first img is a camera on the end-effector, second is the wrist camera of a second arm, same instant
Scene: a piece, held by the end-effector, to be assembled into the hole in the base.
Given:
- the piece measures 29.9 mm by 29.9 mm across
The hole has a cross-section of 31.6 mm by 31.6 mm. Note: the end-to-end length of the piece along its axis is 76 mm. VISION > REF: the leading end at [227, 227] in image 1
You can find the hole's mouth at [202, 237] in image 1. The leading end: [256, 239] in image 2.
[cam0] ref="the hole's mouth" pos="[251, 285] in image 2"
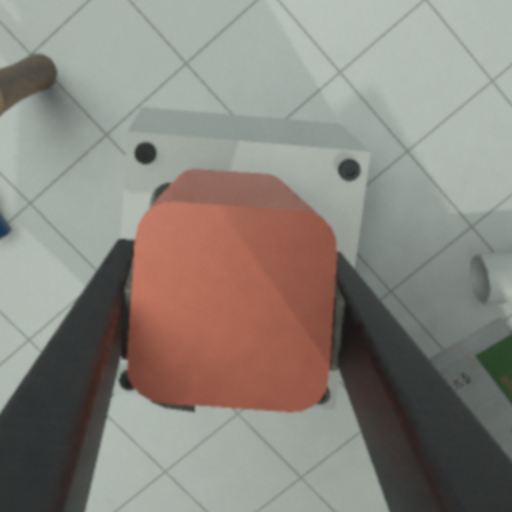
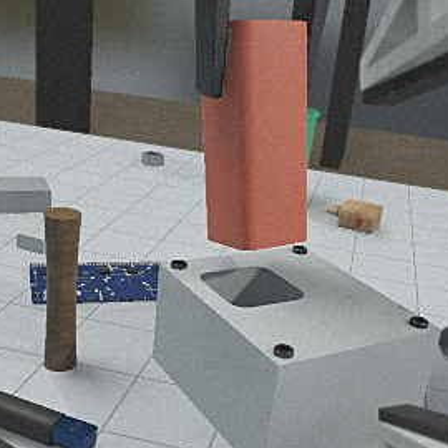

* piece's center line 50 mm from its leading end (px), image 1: [229, 268]
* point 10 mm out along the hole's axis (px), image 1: [202, 250]
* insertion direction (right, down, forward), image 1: [-0.01, -0.19, 0.98]
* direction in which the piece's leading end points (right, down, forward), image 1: [0.02, 0.00, 1.00]
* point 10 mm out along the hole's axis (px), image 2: [254, 260]
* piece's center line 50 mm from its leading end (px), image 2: [253, 102]
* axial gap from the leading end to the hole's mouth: 14.4 mm
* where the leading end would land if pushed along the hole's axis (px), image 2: [252, 274]
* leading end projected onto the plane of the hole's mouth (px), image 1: [225, 210]
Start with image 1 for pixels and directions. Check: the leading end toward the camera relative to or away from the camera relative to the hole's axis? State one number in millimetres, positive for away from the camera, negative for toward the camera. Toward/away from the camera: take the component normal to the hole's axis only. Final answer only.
-7.9
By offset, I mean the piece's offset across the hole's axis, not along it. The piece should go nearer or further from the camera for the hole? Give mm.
Further, 7.9 mm.
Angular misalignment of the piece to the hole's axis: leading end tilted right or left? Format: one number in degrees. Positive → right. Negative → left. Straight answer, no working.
1
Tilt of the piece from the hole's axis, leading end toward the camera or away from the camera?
away
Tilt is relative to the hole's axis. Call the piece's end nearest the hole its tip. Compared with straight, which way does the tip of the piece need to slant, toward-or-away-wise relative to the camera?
Toward the camera
